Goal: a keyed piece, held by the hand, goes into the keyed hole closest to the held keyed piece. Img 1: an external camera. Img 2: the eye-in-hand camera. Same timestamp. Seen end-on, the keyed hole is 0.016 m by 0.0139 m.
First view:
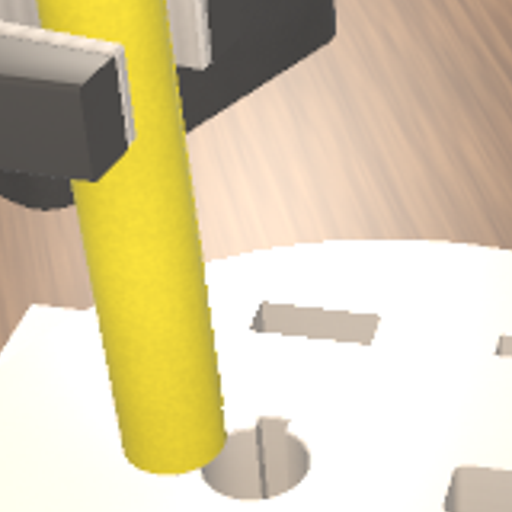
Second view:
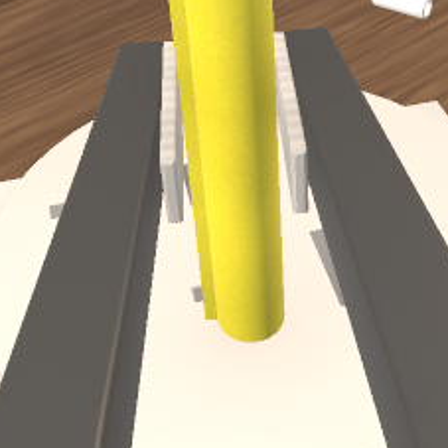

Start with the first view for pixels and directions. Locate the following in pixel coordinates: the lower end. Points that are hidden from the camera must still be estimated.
[175, 443]

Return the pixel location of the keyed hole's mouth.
[255, 462]

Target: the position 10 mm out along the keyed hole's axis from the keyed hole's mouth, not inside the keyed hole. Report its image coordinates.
[249, 402]

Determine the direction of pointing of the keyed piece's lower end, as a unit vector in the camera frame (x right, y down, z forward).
[0.05, 0.79, 0.62]

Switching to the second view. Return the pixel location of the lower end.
[250, 315]

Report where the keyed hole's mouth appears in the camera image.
[236, 285]

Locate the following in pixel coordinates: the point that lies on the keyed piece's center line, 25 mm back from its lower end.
[244, 225]

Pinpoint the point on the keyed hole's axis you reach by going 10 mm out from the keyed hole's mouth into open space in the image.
[233, 250]

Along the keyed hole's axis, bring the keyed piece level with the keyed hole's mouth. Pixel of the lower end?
[251, 322]

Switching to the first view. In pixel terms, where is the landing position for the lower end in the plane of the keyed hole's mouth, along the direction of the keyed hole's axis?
[176, 455]

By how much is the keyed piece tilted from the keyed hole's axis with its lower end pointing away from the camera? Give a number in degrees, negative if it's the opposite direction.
-1

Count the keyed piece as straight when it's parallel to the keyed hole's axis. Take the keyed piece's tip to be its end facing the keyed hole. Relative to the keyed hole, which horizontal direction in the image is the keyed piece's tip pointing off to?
Right

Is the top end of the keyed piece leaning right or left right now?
Left

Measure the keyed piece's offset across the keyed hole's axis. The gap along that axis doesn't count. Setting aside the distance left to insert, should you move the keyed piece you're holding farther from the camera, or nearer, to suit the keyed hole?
Nearer

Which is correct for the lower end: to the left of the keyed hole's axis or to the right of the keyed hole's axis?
Left

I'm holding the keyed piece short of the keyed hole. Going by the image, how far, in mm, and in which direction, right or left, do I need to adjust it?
9.9 mm, right

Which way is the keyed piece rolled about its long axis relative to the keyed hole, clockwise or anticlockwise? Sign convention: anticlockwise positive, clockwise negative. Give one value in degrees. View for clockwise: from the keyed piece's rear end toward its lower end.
-17
